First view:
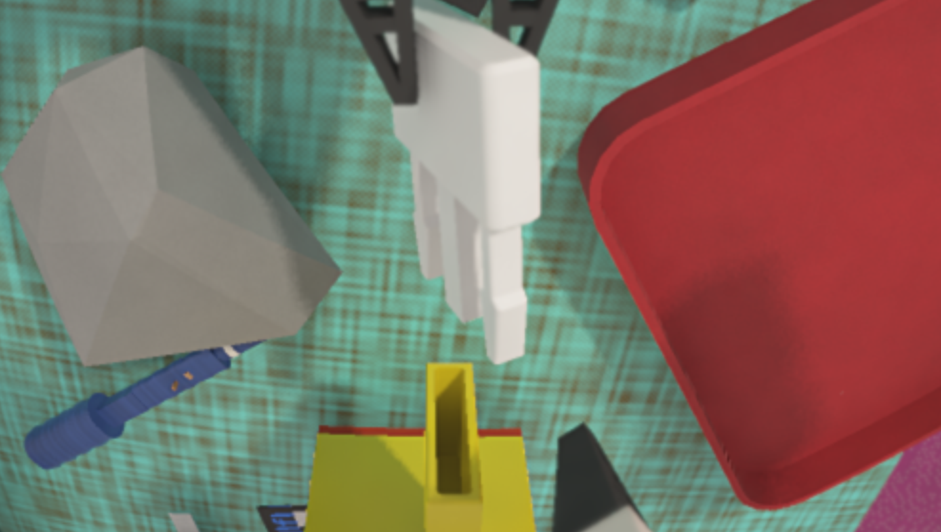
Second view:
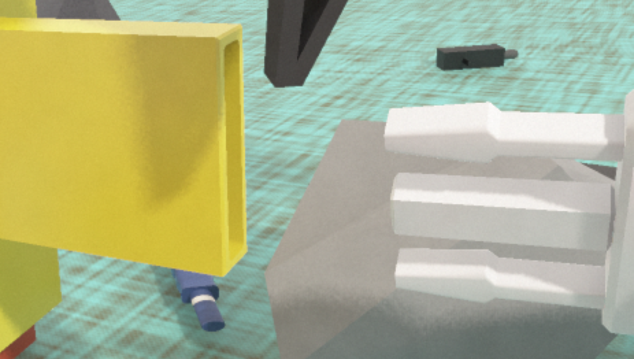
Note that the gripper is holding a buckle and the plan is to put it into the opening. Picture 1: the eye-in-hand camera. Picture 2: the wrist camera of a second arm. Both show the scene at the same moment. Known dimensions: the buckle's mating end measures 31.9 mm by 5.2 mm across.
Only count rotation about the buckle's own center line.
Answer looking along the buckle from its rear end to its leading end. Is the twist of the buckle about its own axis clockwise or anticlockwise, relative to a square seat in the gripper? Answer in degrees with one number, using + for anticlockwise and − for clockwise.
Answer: 24.2
